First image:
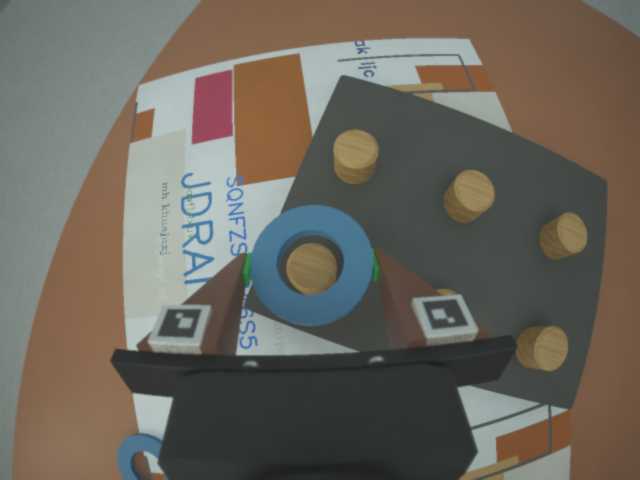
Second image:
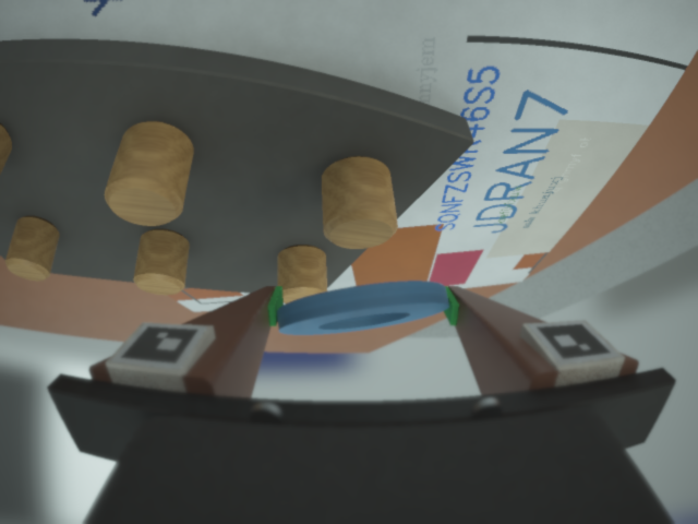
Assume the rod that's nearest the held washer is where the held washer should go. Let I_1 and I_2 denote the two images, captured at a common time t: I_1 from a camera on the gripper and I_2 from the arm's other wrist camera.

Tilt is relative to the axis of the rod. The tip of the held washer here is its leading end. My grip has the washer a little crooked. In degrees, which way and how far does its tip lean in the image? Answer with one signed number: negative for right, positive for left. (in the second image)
4°
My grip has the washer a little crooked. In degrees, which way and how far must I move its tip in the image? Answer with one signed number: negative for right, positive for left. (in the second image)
-4°
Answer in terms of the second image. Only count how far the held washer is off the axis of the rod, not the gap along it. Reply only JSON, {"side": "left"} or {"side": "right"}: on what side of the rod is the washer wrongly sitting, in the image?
{"side": "left"}
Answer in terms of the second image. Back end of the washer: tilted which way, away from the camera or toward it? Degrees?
Away from the camera, 8°
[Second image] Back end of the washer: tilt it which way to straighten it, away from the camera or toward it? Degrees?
Toward the camera, 8°
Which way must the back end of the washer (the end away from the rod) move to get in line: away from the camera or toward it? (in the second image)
Toward it
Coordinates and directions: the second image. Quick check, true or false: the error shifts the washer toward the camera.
True
